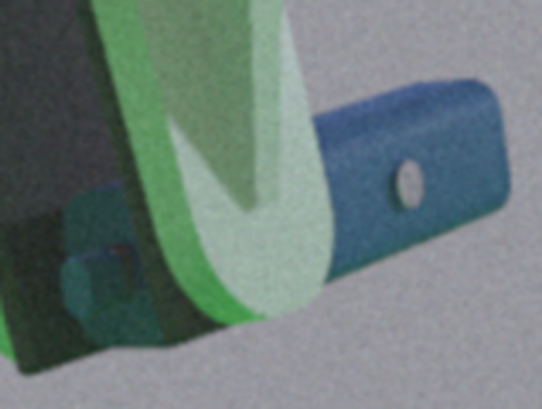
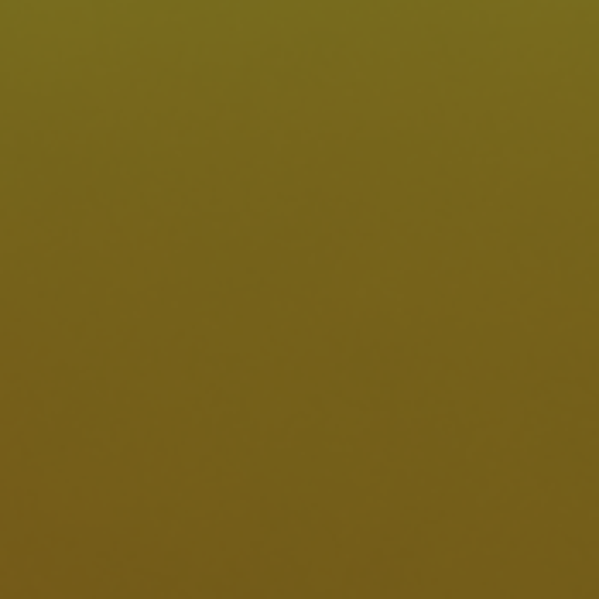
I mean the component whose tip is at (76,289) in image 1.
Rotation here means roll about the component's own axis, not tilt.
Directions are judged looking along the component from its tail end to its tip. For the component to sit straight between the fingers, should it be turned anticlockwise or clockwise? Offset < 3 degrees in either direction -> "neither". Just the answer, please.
clockwise
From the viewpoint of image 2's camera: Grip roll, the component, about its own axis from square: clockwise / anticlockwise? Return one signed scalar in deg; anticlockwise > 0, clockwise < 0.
9
